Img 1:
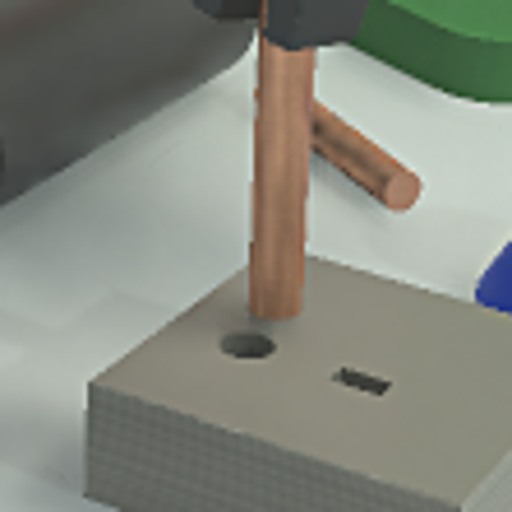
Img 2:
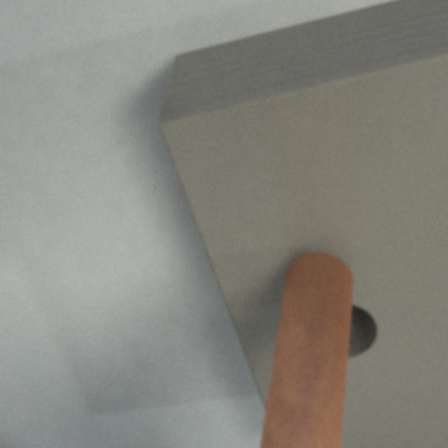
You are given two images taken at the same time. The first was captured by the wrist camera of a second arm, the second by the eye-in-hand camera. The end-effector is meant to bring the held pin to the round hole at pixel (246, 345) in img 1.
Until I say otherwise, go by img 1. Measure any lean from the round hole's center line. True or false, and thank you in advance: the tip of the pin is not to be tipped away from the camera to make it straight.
False
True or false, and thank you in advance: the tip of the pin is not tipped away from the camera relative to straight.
True
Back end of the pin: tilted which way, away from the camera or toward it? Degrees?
Away from the camera, 2°
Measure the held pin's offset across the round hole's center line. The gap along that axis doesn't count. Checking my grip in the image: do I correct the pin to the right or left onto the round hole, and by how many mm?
Left, 3.4 mm
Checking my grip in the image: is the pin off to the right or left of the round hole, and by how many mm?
Right, 3.4 mm
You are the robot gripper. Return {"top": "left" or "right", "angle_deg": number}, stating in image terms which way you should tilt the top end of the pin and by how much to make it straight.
{"top": "right", "angle_deg": 2}
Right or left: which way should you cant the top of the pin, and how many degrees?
Right, 2 degrees
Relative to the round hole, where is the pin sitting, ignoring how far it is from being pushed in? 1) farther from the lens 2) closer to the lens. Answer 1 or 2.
1
